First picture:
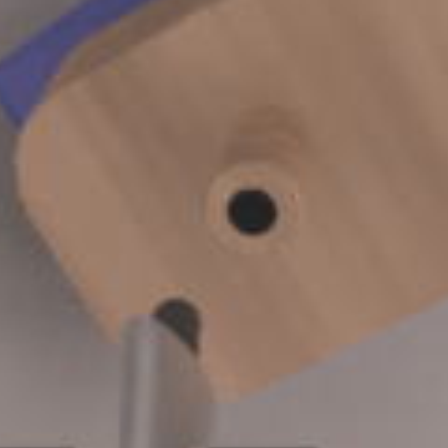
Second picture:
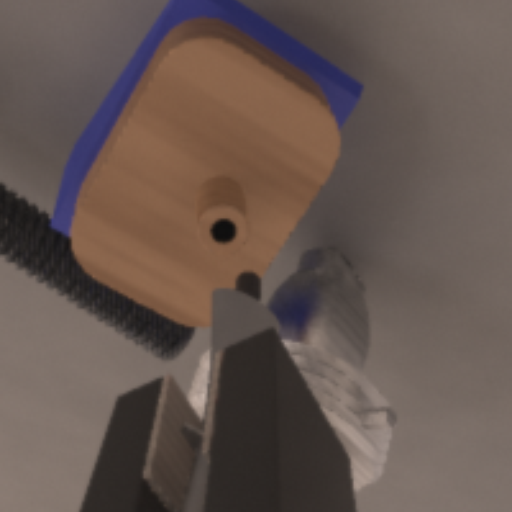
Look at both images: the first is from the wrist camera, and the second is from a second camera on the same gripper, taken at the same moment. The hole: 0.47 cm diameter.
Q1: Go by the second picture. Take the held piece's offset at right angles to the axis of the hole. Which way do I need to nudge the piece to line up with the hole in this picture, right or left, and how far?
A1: Left, 3 mm
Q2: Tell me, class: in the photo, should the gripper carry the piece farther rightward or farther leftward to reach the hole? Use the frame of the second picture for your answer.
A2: It should carry it farther leftward.
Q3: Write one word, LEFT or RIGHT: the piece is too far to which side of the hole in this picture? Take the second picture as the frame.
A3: RIGHT
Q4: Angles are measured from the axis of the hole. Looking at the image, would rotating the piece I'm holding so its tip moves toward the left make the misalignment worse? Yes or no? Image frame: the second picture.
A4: No
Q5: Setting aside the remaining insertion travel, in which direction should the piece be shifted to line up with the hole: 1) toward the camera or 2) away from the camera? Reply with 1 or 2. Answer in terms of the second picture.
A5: 2
